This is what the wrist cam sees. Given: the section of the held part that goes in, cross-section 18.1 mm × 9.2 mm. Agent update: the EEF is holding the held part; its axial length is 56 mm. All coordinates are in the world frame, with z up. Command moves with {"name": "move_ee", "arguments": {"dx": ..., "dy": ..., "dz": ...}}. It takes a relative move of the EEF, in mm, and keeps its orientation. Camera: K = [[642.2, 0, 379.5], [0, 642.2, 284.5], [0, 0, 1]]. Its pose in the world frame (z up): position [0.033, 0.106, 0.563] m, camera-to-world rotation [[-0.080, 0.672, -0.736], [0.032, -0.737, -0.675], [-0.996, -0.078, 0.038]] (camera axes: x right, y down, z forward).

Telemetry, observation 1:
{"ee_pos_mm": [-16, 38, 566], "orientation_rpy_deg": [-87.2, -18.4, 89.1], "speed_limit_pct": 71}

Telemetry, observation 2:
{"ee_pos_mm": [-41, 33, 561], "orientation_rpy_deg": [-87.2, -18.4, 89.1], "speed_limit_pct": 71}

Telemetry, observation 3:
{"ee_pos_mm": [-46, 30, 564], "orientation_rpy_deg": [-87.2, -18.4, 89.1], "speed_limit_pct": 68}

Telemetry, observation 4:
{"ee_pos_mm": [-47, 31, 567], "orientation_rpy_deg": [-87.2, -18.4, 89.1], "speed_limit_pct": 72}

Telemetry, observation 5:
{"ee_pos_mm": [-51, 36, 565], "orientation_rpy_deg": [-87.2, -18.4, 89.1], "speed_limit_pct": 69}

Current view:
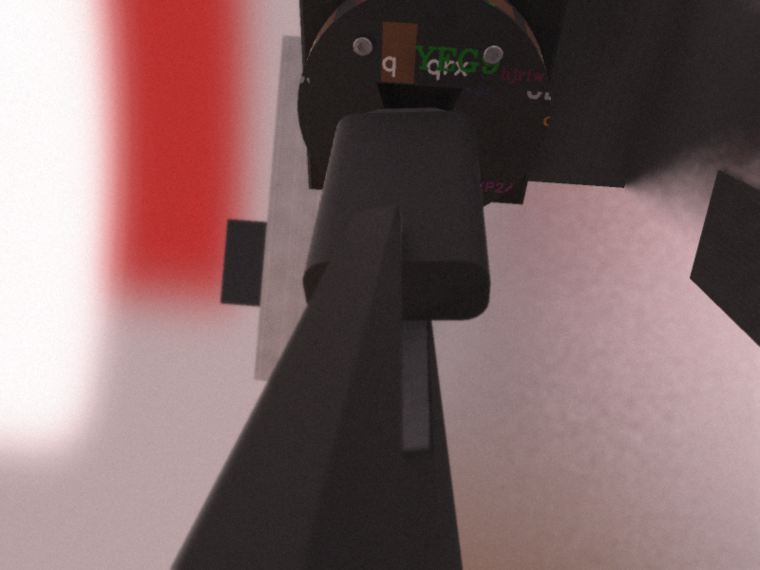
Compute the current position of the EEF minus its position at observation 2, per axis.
[-10, 3, 4]

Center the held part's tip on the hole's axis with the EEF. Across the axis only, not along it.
{"name": "move_ee", "arguments": {"dx": 0, "dy": -1, "dz": -2}}

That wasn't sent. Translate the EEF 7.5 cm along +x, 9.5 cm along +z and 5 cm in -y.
{"name": "move_ee", "arguments": {"dx": 75, "dy": -50, "dz": 95}}

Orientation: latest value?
[-87.2, -18.4, 89.1]
